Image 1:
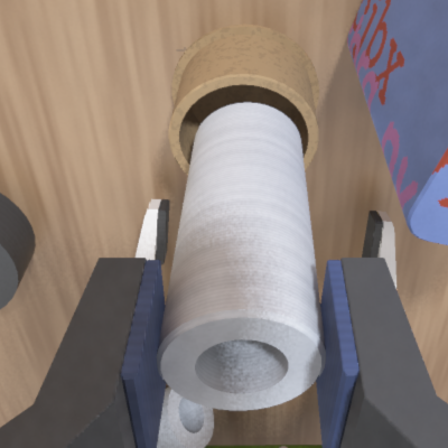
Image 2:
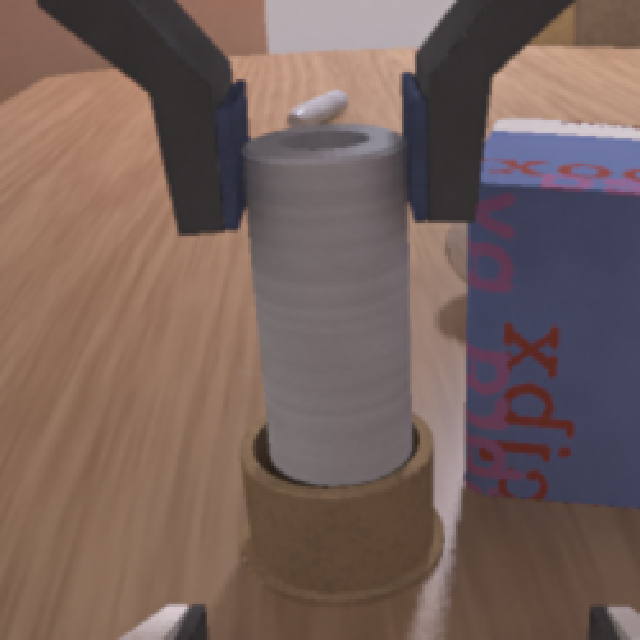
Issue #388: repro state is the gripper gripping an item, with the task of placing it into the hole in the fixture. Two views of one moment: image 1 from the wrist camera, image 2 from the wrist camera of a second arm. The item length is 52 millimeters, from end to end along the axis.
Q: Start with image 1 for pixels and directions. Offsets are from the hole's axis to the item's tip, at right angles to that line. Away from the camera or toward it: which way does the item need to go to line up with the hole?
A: toward
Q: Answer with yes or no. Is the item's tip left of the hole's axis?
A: No
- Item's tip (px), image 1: (248, 148)
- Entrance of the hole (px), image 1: (244, 140)
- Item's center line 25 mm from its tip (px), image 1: (245, 228)
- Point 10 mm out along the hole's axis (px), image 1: (243, 168)
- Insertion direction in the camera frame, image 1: [-0.05, -0.54, 0.84]
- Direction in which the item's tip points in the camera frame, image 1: [-0.05, -0.54, 0.84]
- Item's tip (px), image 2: (341, 445)
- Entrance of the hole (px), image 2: (336, 440)
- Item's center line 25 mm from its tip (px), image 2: (332, 309)
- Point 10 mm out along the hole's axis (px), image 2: (332, 389)
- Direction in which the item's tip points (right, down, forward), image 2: [0.02, 0.86, 0.52]
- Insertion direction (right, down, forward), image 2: [0.02, 0.86, 0.52]
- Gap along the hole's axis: 0 mm
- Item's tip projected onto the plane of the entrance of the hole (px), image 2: (341, 446)
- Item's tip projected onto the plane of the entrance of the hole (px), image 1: (248, 147)
